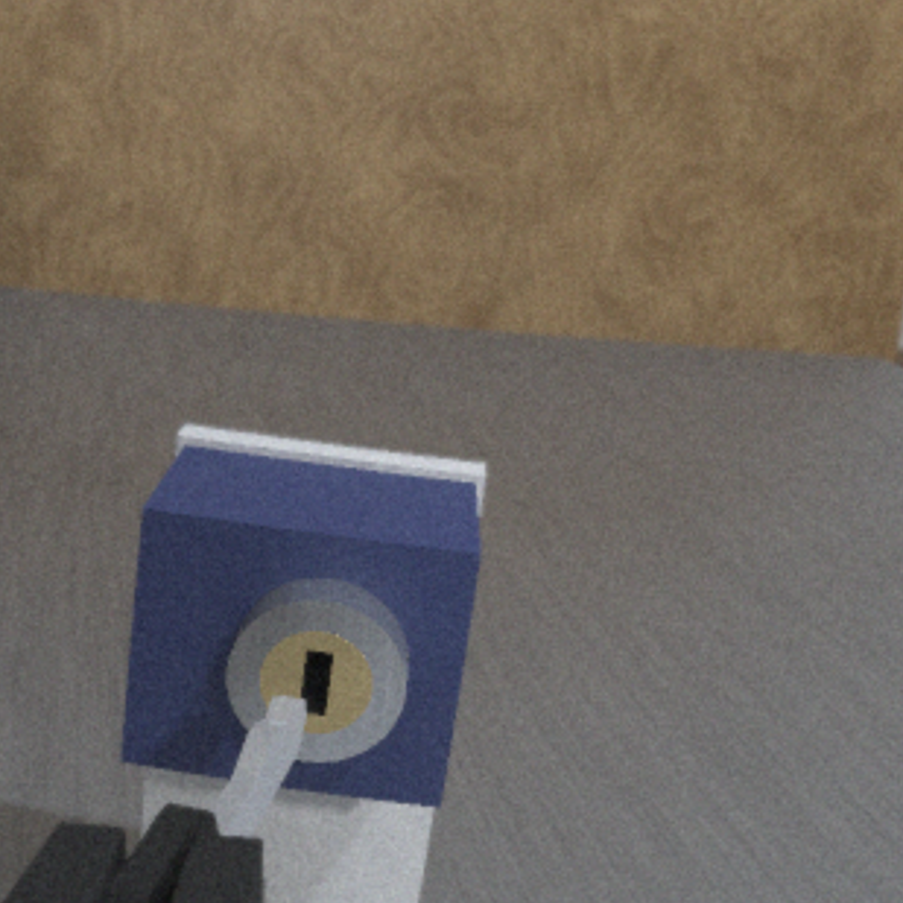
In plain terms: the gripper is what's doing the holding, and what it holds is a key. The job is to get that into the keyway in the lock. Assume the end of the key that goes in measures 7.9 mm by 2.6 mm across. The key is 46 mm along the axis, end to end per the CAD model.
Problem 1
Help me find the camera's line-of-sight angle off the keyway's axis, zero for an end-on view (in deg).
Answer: 24°
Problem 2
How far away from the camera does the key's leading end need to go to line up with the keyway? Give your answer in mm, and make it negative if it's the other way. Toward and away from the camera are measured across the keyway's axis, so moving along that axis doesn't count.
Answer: 5.3
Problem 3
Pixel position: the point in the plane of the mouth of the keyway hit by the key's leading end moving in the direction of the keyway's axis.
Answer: (309, 641)
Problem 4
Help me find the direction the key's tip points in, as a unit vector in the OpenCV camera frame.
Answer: [0.30, -0.26, 0.92]
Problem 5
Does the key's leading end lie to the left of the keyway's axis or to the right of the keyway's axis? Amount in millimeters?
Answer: left, 1.8 mm
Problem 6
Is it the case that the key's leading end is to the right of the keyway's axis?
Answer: no
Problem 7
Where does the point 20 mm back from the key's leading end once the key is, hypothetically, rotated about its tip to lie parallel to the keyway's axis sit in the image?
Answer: (274, 790)
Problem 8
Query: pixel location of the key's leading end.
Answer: (294, 706)
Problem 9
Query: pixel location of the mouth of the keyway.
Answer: (316, 683)
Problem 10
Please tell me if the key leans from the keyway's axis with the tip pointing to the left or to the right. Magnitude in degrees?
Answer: right, 11°
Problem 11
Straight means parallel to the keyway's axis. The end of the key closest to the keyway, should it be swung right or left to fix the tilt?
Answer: It should be swung left.
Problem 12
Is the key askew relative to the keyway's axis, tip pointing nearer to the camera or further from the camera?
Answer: nearer
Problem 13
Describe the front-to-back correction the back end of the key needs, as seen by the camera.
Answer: Leaning toward the camera
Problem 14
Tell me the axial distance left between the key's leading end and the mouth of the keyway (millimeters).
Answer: 18.8 mm
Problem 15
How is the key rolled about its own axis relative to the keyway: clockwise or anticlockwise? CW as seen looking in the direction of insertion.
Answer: anticlockwise
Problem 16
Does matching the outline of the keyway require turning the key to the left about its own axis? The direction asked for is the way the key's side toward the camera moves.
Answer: no
